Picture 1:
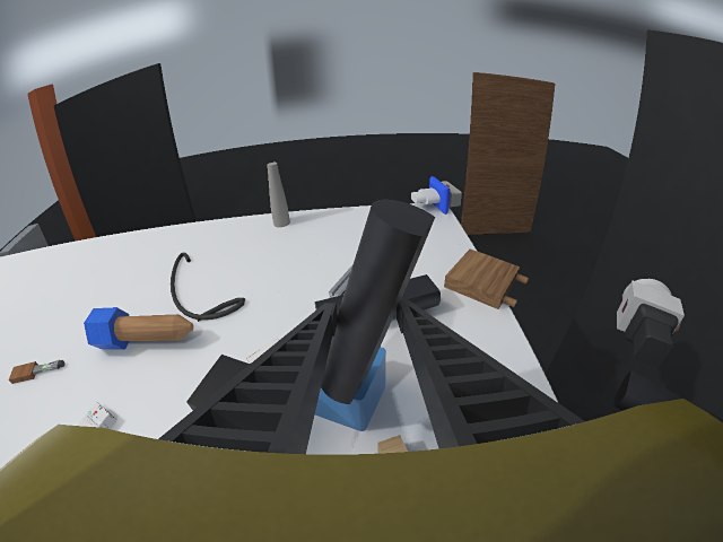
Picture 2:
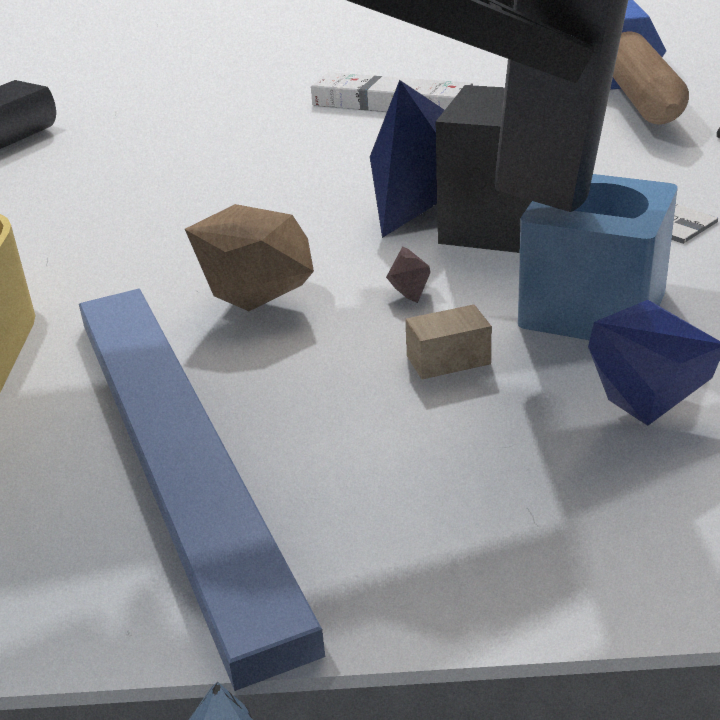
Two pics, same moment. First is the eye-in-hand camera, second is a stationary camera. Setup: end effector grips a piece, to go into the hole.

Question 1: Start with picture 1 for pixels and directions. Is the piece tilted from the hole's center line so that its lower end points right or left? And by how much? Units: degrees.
18 deg left
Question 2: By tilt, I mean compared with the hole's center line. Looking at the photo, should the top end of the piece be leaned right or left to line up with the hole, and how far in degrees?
Left, 18°
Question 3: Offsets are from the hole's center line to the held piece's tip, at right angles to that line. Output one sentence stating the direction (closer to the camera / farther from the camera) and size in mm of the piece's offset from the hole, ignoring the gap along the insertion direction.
The piece is 20 mm closer to the camera.
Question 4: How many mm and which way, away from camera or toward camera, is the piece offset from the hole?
20 mm toward the camera.
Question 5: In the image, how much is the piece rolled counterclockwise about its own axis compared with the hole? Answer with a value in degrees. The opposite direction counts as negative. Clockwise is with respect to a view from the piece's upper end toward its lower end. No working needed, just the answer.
-2
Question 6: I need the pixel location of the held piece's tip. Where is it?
(345, 382)
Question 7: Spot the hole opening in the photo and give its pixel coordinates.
(343, 364)
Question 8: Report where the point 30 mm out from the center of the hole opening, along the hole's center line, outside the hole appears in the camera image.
(339, 330)
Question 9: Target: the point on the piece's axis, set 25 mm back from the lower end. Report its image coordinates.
(356, 353)
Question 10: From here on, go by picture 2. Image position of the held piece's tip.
(541, 184)
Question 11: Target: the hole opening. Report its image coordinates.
(600, 202)
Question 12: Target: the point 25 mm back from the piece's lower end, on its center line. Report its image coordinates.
(551, 121)
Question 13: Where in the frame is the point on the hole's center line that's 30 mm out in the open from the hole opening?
(607, 113)
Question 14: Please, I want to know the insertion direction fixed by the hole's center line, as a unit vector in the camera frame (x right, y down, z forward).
[0.06, 0.83, 0.55]
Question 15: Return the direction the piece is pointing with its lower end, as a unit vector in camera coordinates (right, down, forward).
[0.02, 0.63, 0.78]
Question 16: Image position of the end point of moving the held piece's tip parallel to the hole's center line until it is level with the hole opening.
(540, 207)
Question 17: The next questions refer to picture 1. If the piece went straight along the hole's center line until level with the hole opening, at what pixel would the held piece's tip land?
(346, 390)
